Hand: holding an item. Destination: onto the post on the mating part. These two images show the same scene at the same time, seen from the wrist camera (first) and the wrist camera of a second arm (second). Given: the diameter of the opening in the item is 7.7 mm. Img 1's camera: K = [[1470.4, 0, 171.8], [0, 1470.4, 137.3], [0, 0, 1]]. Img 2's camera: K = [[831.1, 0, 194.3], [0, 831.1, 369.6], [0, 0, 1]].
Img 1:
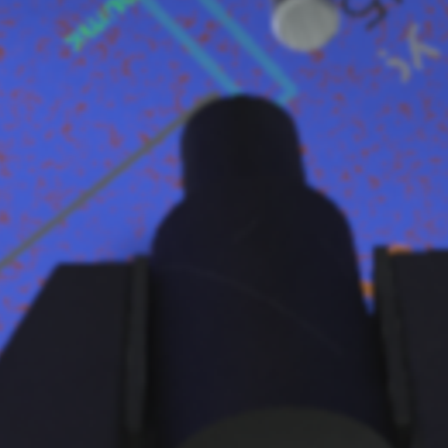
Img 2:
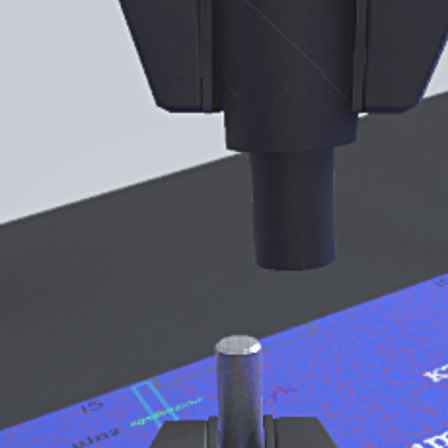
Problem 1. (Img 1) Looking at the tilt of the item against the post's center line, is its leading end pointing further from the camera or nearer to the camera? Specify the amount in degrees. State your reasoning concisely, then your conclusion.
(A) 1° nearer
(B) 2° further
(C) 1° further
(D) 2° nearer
Leading end at (239,141)
30 mm back along its center line: (263,351)
If it were straight, that would be at (251,345)
The difference has a component of 7.3 px further from the camera
At about 8.55 px/mm, that's 7.3 / 8.55 = 0.9 mm
Its rear end leans asin(0.9 / 30) = 2° that way, so its leading end points nearer to the camera
Final answer: D

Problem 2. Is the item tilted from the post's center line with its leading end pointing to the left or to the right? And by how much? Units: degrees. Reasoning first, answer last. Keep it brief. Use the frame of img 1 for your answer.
Leading end at (239,141)
30 mm back along its center line: (263,351)
If it were straight, that would be at (251,345)
The difference has a component of 11.6 px to the right
At about 11.7 px/mm, that's 11.6 / 11.7 = 1.0 mm
Its rear end leans asin(1.0 / 30) = 2° that way, so its leading end points to the left
Final answer: Left, 2°

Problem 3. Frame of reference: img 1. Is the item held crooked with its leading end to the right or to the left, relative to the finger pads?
Left

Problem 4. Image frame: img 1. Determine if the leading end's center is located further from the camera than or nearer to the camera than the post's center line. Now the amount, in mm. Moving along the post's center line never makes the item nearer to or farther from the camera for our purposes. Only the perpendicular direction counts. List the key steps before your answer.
Img 1: leading end at (239,141), post at (306,25)
Img 2: leading end at (295,260), post at (238,342)
Let g be the gap along the axis, d the offset away from img 1's camera, and s the offset to the right in img 1
s ≈ -8.1 mm
In img 1 it looks 10.6 mm out along the axis: 0.52 g + 0.85 d + 0.04 s = 10.6
In img 2 it looks 12.2 mm out along the axis: 0.93 g + 0.36 d + 0.07 s = 12.2
Solving: g = 11.5 mm, d = 5.8 mm
Final answer: Further, 5.8 mm
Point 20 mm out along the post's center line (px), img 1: (321,135)
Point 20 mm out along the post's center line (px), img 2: (234,214)
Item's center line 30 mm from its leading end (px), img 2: (288,51)
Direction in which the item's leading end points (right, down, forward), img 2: [0.08, 0.93, 0.36]
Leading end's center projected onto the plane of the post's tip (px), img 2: (295,331)
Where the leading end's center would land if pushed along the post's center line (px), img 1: (235,79)

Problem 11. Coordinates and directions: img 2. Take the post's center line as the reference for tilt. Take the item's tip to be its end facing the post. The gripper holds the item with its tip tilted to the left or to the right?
The tip is tilted to the right.

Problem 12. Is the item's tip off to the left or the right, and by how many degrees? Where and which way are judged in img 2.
The right, 2°

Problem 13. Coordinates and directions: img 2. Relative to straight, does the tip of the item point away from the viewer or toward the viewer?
toward
